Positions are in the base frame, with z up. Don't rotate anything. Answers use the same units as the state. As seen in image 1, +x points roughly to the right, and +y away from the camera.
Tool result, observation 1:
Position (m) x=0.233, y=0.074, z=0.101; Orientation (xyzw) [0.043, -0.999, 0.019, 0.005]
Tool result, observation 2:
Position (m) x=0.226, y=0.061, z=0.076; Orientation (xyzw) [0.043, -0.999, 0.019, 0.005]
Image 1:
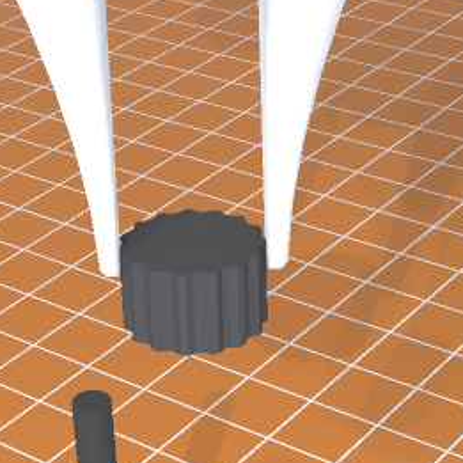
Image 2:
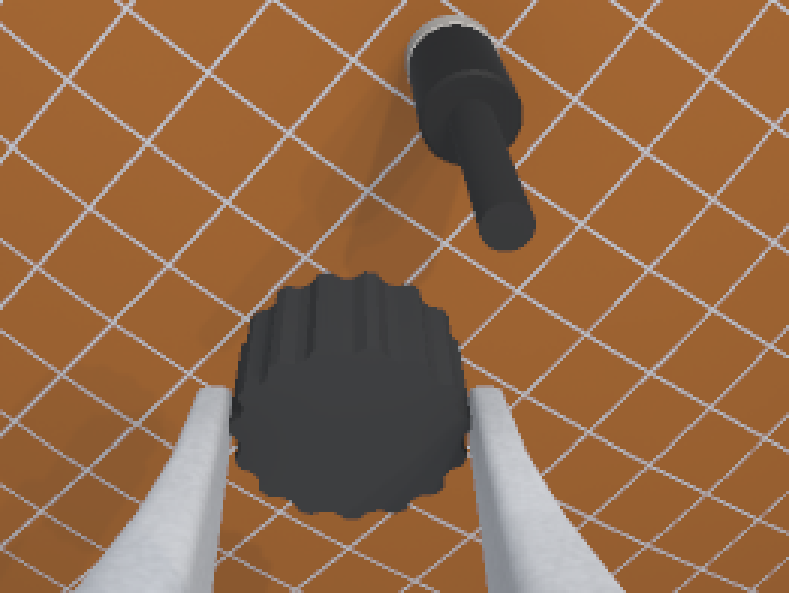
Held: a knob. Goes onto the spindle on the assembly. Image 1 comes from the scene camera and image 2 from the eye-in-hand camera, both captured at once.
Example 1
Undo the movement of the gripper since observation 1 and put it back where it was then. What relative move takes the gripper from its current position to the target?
x=0.007, y=0.013, z=0.025
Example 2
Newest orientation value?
[0.043, -0.999, 0.019, 0.005]
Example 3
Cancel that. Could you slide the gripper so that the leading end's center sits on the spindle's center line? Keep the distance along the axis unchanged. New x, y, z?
x=0.211, y=0.047, z=0.076
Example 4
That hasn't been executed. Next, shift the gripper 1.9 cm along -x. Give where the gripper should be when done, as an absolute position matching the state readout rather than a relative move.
x=0.207, y=0.061, z=0.076
